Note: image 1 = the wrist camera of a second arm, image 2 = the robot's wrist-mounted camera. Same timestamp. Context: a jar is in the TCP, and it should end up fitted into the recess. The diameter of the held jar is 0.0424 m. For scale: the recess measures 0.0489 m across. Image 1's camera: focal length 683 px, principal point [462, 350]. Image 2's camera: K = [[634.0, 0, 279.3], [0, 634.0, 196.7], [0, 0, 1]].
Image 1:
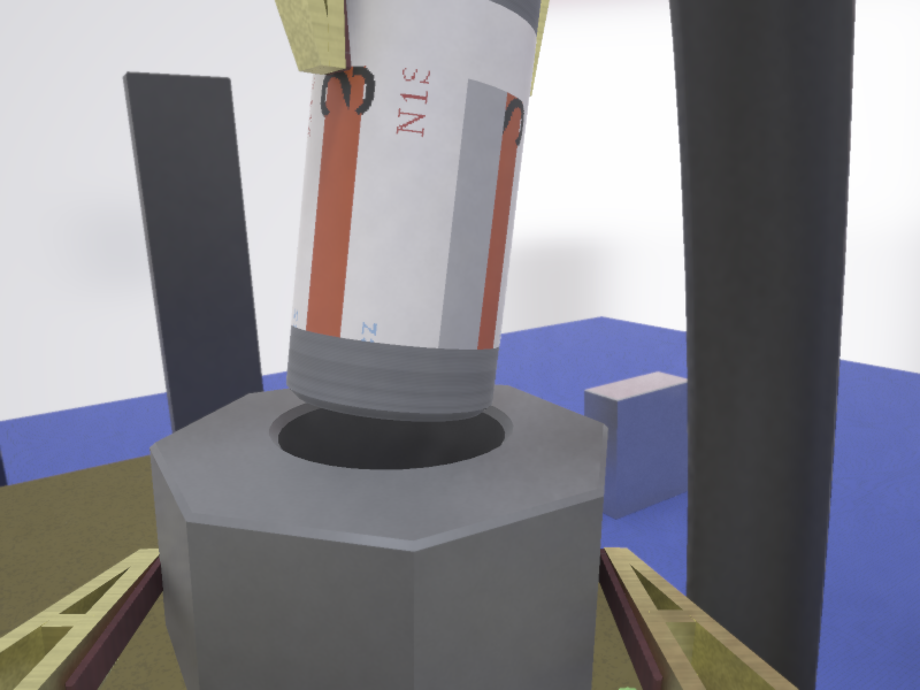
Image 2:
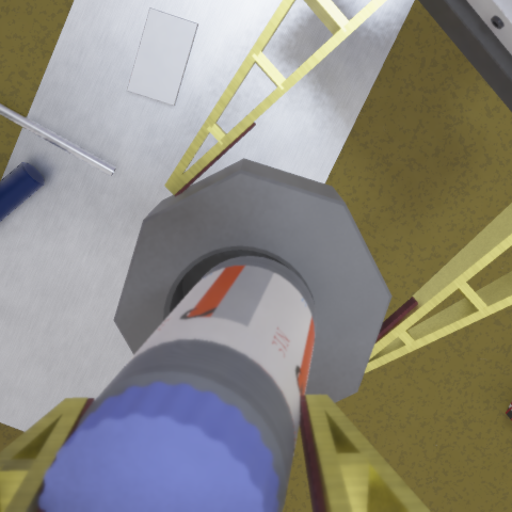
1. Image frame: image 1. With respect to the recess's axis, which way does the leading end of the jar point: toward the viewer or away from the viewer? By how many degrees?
6° toward
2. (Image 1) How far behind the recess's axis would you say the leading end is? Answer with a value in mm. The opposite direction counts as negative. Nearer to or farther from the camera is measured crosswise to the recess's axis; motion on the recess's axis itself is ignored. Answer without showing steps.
-5.9
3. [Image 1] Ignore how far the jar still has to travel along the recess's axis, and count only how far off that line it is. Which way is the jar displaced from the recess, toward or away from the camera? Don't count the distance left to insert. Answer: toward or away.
toward
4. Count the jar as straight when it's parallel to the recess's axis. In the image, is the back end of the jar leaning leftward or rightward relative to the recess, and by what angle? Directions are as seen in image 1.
Rightward, 6°
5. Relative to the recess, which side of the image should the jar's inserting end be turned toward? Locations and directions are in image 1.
Right
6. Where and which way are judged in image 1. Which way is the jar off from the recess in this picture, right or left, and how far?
Left, 0.6 mm
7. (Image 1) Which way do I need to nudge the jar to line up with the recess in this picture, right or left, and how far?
Right, 0.6 mm
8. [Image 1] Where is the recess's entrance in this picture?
[393, 423]
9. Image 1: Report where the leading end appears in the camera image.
[390, 399]
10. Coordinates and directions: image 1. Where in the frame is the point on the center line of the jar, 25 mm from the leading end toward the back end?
[402, 279]
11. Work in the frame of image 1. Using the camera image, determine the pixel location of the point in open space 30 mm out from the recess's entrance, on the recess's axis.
[392, 286]
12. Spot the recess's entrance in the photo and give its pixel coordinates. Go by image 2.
[240, 320]
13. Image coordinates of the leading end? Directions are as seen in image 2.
[253, 317]
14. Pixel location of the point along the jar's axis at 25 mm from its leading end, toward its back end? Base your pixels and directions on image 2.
[239, 346]
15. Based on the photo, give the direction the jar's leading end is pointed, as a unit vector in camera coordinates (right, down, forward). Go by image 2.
[0.12, -0.15, 0.98]
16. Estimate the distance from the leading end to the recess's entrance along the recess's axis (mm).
7.2
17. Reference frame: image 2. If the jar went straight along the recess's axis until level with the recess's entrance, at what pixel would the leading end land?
[253, 309]
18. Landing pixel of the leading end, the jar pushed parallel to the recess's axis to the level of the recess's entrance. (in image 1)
[390, 432]
